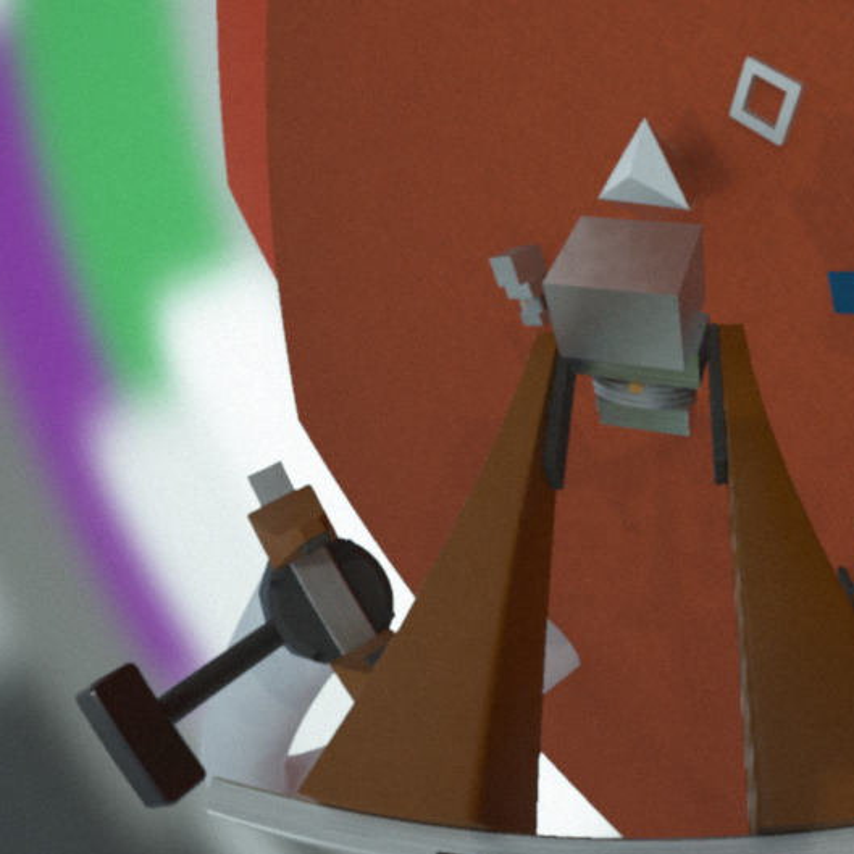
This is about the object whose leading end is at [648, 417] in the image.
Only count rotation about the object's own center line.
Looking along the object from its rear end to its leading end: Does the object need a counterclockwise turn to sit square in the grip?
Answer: yes
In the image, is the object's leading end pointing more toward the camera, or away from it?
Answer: away
